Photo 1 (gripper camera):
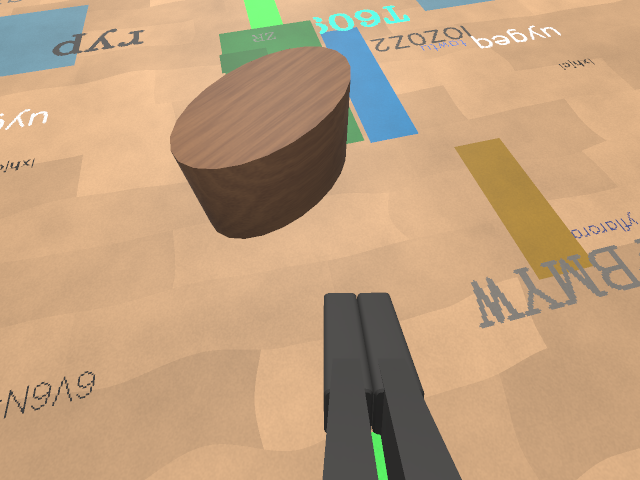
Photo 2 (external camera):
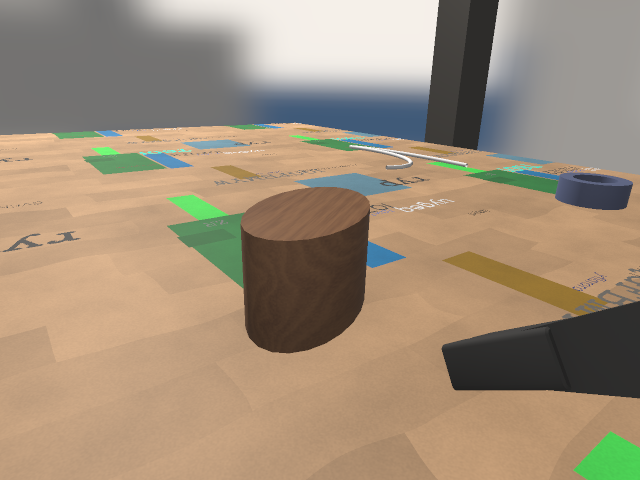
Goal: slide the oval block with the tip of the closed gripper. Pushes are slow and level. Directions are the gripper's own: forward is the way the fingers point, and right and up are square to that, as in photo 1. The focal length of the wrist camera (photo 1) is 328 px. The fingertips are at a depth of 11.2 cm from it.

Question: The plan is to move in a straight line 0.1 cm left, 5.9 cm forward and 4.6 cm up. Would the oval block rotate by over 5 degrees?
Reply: Yes

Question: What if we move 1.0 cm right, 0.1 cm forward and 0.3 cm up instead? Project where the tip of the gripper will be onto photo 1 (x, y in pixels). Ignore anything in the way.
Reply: (384, 300)
